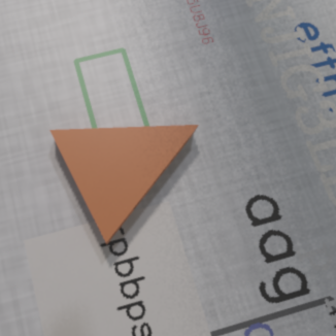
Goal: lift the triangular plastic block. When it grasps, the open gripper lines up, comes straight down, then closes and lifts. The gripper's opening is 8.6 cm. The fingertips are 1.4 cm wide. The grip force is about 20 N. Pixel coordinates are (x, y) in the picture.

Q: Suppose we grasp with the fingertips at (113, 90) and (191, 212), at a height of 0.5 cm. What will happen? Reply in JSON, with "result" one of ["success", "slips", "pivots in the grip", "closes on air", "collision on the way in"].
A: {"result": "success"}
